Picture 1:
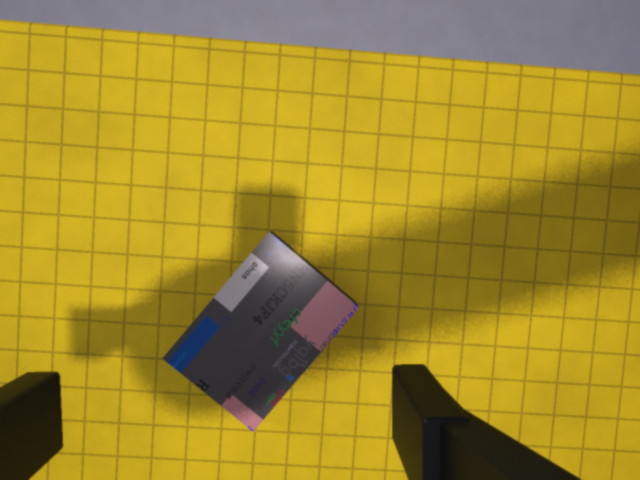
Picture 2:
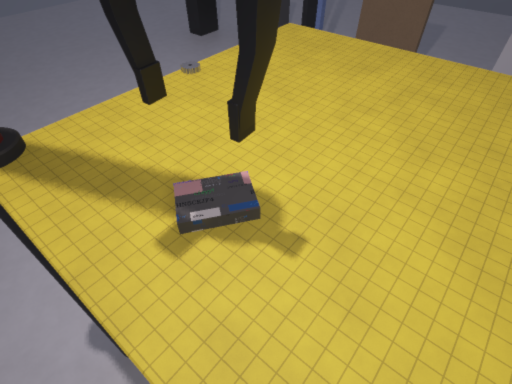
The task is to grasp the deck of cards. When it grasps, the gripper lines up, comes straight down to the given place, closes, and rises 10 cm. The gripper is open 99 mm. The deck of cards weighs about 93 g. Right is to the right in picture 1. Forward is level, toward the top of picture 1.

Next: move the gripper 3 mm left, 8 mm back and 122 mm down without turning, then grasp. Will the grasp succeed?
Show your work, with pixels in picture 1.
Open fingertips: (179, 328) and (346, 325)
Their height above the table: 6 mm
Way in: a finger hits the deck of cards at (164, 355).
Answer: No

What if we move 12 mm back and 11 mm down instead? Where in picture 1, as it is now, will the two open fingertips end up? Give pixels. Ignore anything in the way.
(83, 432) and (384, 425)

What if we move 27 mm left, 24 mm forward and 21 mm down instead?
(15, 314) and (303, 309)

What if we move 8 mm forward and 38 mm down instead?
(119, 345) and (372, 340)

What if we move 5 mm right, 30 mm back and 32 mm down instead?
(127, 449) and (386, 442)
